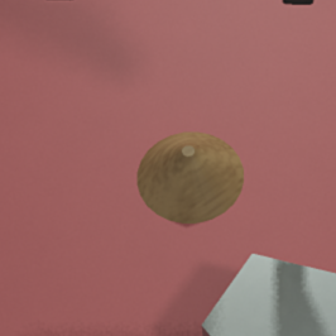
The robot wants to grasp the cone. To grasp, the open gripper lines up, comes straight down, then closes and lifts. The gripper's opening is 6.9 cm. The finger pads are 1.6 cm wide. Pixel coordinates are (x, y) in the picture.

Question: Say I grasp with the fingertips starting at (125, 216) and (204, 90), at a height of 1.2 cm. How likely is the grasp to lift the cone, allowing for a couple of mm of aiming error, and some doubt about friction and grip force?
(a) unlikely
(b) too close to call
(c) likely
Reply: a
